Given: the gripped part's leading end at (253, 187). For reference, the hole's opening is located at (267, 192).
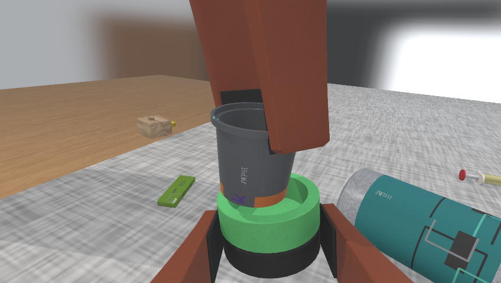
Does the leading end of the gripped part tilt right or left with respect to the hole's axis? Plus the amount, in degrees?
9° left

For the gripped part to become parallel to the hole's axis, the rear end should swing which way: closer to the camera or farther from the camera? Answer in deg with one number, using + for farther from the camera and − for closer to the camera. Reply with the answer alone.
5

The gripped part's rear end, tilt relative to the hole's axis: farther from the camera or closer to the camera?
Closer

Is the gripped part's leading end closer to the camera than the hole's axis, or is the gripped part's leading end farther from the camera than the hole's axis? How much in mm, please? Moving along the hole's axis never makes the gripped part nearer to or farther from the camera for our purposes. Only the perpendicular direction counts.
6.1 mm closer

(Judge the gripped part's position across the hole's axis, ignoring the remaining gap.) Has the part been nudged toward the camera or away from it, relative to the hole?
Toward it

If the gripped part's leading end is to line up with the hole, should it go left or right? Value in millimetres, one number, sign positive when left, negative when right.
-4.9

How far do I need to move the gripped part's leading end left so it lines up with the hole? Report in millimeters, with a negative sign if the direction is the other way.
-4.9

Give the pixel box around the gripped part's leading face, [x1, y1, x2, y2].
[220, 171, 286, 207]

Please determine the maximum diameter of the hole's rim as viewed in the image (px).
81

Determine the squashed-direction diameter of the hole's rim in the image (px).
40

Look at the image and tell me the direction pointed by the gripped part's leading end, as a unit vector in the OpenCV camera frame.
[-0.07, 0.92, 0.39]

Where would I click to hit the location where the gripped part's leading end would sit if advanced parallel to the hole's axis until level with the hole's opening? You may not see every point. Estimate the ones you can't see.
(254, 201)

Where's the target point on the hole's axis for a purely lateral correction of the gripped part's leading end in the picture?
(266, 178)

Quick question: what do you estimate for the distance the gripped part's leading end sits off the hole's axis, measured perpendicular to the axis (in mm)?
7.9
